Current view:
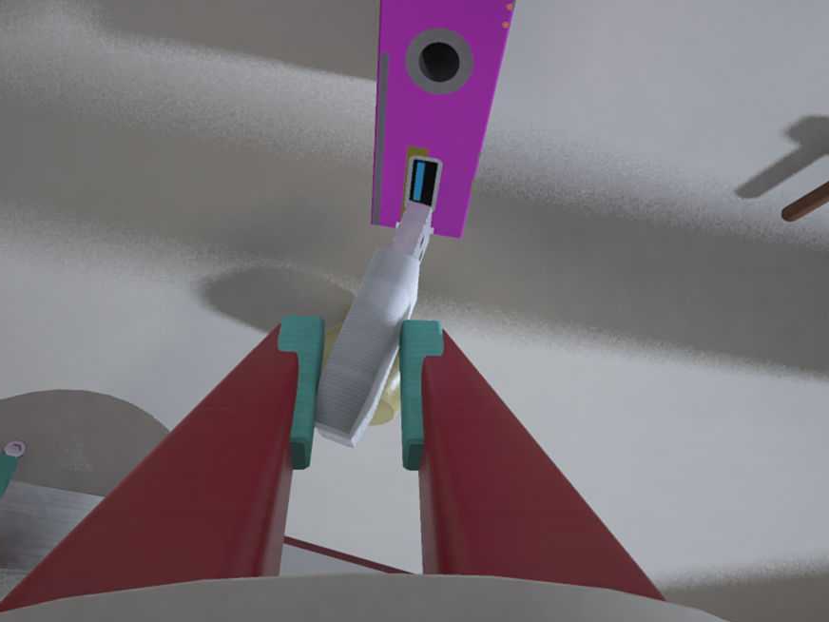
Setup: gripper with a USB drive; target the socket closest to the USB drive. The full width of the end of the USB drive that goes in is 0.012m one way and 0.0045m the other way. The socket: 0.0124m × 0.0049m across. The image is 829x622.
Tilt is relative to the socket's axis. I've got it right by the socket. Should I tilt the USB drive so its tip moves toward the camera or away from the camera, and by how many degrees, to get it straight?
Tip away from the camera, 14°
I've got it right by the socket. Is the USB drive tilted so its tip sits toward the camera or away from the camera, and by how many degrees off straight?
Tip toward the camera, 14°
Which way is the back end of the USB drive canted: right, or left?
It's canted left.
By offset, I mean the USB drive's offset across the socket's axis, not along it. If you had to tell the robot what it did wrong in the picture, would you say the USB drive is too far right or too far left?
I'd say it's too far right.
